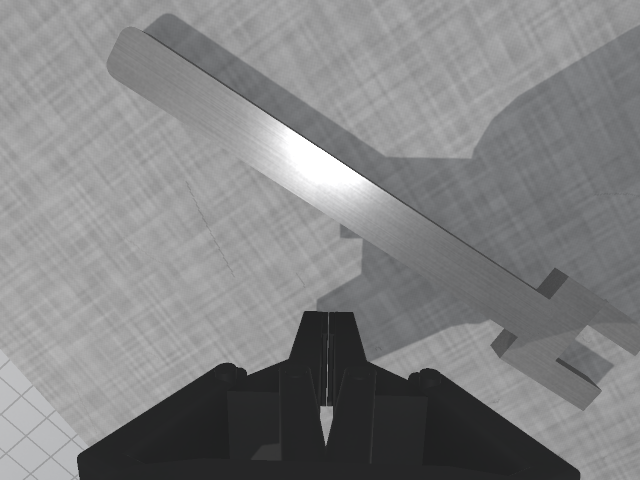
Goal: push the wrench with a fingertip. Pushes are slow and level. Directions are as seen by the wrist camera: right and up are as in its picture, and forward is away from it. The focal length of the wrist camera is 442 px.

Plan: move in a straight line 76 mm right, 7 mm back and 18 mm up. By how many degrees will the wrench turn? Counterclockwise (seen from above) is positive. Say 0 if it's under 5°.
21

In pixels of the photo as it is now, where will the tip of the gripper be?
(592, 289)

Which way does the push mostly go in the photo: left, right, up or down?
right

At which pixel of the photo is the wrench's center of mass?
(406, 234)
